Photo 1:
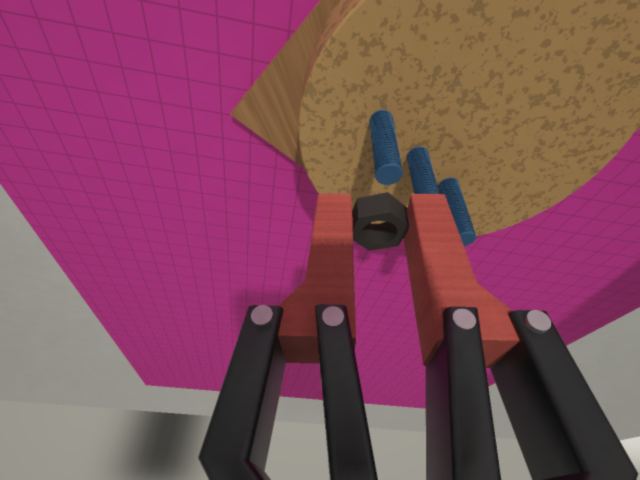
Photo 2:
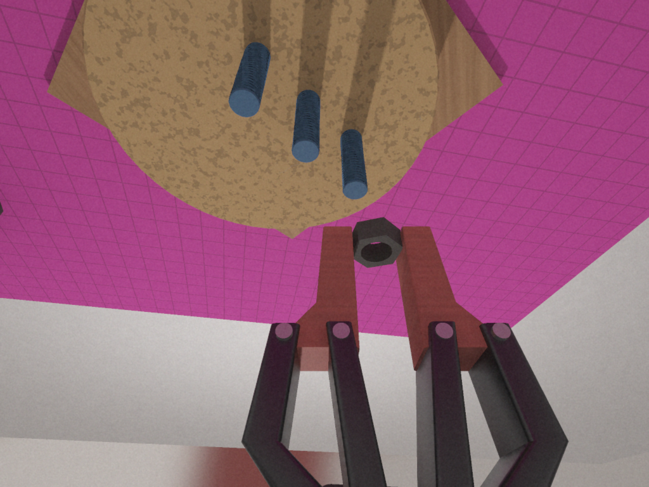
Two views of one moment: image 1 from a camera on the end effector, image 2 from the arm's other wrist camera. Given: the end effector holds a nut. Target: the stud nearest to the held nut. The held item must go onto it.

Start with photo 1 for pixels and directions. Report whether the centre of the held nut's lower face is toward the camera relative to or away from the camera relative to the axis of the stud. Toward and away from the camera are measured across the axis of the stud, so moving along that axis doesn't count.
toward
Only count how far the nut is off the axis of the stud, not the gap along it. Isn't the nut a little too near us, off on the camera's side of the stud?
Yes
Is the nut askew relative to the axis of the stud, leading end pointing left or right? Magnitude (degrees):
0°
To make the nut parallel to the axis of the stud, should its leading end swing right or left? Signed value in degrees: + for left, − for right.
0
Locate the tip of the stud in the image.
(388,175)
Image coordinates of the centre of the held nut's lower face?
(377,212)
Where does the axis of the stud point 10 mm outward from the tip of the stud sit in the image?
(391,194)
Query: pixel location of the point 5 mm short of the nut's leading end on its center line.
(378,224)
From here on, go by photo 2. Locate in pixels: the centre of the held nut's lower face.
(374,233)
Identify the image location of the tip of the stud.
(355,190)
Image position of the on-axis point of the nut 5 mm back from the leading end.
(375,244)
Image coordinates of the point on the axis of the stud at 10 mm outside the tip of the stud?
(356,208)
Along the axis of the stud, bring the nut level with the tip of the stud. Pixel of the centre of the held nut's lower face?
(369,195)
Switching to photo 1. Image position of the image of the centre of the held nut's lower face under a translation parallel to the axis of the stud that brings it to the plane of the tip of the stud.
(373,170)
